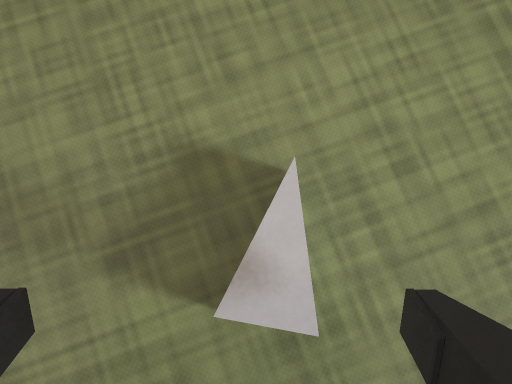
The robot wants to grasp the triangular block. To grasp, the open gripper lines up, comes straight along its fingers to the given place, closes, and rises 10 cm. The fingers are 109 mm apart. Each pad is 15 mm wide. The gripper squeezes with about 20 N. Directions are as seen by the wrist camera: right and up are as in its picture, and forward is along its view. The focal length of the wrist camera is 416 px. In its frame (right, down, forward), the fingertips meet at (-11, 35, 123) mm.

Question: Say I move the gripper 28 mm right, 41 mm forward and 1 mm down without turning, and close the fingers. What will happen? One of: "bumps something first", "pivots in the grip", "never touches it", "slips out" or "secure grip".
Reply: secure grip

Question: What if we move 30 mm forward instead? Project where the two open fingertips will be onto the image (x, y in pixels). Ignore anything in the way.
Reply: (76, 286) and (373, 286)

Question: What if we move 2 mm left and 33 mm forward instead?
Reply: (74, 284) and (366, 284)

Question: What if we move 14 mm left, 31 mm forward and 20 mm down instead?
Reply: (38, 339) and (335, 339)

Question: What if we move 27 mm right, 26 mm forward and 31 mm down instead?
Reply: (146, 376) and (451, 376)
